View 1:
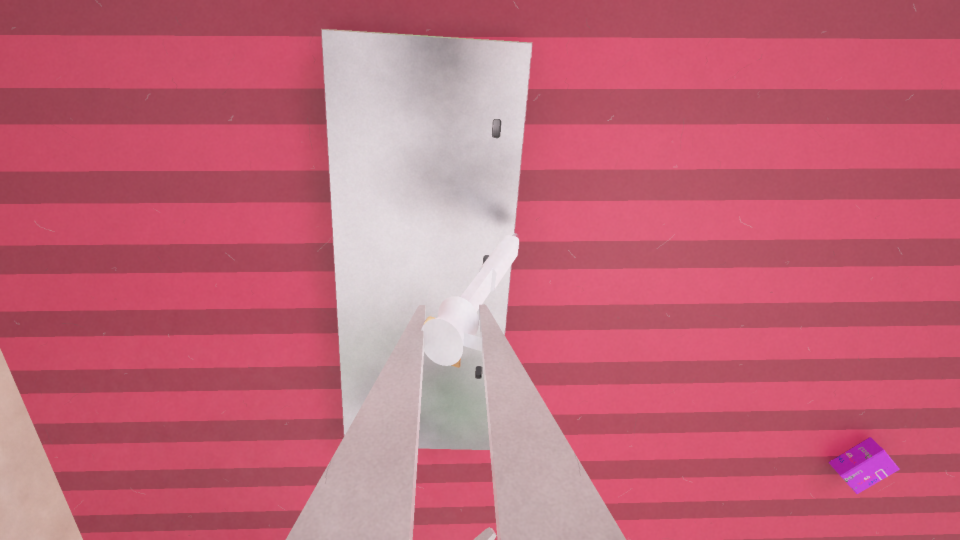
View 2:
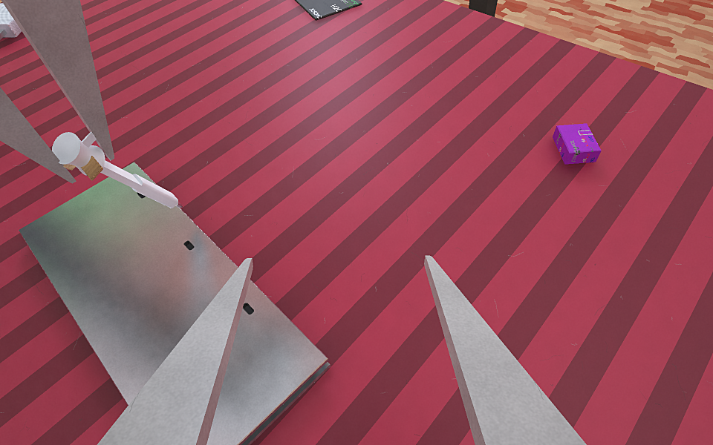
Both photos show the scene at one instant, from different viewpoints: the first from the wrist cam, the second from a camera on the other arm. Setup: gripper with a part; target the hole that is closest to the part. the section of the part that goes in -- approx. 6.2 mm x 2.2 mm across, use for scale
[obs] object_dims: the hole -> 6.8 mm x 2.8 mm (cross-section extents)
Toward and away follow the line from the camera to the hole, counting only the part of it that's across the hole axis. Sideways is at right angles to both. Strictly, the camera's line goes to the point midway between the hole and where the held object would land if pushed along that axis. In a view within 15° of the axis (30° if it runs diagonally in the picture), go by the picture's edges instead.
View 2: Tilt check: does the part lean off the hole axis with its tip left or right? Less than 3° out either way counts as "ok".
right
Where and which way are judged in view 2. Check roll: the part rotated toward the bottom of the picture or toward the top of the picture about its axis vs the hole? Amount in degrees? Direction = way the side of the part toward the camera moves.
2° down
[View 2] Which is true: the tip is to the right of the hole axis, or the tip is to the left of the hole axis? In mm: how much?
8.1 mm right
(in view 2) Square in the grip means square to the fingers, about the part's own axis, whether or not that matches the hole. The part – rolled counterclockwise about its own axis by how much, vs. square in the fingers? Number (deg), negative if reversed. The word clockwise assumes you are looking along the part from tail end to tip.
-4
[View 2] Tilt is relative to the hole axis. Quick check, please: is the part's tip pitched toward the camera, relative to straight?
No
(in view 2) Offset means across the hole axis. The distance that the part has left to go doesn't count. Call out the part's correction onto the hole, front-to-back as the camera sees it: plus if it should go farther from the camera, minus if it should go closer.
-18.3 mm
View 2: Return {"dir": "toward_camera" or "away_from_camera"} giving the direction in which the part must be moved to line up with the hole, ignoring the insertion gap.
{"dir": "toward_camera"}
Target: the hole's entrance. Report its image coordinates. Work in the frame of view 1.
(486, 263)
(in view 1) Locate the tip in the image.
(516, 237)
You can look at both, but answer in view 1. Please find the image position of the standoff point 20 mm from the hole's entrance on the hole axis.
(489, 282)
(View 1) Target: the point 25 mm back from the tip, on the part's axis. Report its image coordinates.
(497, 265)
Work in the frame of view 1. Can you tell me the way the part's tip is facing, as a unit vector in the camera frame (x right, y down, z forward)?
[0.35, -0.45, 0.82]
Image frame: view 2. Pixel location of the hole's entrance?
(189, 245)
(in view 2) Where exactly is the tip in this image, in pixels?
(180, 205)
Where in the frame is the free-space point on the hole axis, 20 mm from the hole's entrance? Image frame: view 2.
(174, 224)
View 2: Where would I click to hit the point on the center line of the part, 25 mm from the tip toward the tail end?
(150, 189)
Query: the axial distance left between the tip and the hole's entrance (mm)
13.1
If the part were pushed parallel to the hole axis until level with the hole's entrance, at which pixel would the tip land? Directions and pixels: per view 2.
(189, 218)
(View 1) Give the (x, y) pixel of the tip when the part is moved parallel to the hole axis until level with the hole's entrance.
(513, 227)
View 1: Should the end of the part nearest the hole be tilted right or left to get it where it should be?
left
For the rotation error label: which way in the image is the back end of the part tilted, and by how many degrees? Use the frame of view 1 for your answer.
Left, 23°
